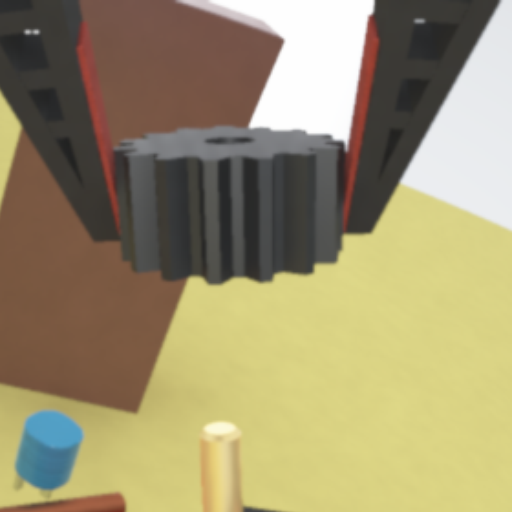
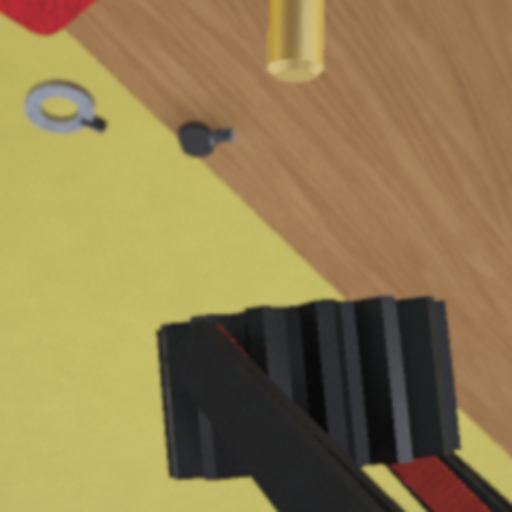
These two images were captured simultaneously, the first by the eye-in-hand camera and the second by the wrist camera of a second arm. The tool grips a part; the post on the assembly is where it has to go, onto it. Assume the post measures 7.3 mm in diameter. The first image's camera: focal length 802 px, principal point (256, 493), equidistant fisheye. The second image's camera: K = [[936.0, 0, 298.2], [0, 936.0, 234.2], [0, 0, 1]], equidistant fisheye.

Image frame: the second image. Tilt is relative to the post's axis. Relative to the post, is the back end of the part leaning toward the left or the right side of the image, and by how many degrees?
Toward the right side, 7 degrees

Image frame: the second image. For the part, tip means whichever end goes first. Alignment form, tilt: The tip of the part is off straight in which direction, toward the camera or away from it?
The tip is off straight by 2° away from the camera.

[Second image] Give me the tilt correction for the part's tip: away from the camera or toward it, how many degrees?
Toward the camera, 2°

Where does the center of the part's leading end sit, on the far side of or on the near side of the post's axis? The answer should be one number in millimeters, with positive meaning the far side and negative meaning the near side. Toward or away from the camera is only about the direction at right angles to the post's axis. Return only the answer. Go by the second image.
-3.4

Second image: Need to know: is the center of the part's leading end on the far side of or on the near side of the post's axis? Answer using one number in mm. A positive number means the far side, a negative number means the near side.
-3.4

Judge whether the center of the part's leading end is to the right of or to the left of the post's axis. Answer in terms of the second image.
right

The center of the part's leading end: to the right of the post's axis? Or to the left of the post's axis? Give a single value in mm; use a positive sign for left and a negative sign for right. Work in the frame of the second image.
-1.3
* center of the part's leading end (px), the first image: (232, 249)
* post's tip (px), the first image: (220, 428)
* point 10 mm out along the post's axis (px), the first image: (218, 372)
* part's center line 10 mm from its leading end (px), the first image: (230, 187)
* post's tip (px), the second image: (295, 75)
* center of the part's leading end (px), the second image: (300, 317)
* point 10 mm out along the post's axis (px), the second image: (293, 151)
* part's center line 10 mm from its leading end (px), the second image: (308, 401)
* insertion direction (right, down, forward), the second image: [0.02, -0.99, 0.15]
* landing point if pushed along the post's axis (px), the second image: (305, 67)
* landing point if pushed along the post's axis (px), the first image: (236, 432)
